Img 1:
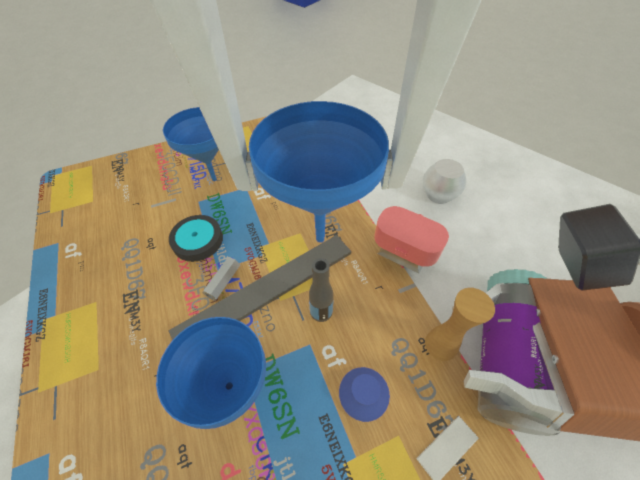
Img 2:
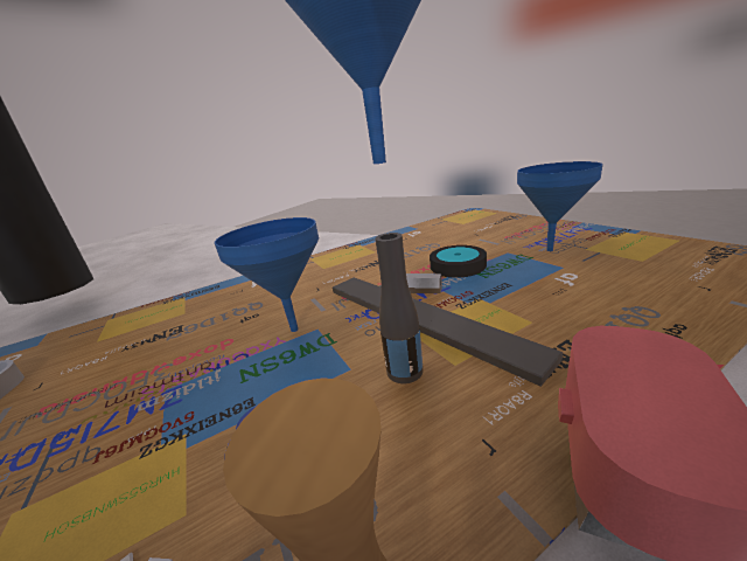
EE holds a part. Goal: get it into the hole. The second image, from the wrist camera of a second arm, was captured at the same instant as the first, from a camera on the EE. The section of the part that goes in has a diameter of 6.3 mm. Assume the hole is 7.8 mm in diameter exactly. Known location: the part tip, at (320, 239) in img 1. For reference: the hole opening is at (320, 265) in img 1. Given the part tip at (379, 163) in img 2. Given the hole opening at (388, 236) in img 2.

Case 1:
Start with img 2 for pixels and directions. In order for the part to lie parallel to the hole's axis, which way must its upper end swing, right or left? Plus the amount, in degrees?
0°
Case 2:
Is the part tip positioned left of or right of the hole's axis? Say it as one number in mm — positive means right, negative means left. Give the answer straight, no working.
0.0
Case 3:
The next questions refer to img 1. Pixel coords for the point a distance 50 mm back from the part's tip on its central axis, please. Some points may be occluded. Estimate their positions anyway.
(319, 176)
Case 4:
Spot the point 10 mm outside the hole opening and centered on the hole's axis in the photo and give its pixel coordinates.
(320, 257)
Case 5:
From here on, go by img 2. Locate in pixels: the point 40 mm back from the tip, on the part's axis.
(364, 38)
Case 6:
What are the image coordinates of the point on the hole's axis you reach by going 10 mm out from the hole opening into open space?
(385, 213)
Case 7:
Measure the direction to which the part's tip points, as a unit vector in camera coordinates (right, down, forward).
[0.14, 0.90, 0.41]
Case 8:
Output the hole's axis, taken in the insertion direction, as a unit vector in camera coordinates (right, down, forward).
[0.14, 0.90, 0.41]
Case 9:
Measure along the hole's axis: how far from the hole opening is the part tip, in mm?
29.7 mm
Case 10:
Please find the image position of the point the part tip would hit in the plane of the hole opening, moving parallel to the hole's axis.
(388, 236)
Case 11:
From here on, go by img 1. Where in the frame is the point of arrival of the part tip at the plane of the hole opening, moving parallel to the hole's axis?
(320, 265)
